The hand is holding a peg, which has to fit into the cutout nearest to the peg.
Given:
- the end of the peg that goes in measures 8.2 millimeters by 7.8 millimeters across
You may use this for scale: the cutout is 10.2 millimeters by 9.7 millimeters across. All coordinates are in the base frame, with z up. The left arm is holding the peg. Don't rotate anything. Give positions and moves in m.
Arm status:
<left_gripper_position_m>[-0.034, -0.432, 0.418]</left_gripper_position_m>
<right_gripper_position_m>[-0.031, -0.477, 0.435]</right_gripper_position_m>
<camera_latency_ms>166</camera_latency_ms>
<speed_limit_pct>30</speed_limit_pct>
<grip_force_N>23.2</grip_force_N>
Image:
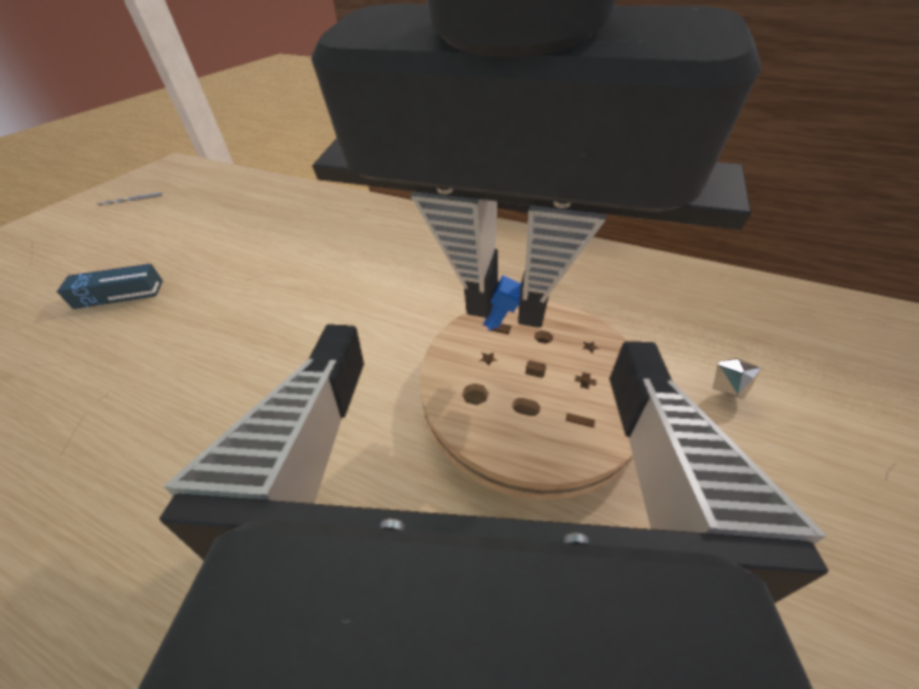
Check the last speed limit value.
30%
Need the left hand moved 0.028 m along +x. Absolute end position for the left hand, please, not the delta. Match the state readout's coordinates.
[-0.006, -0.432, 0.418]
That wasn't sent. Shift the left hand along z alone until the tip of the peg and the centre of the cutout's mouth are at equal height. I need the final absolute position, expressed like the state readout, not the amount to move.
[-0.034, -0.432, 0.394]
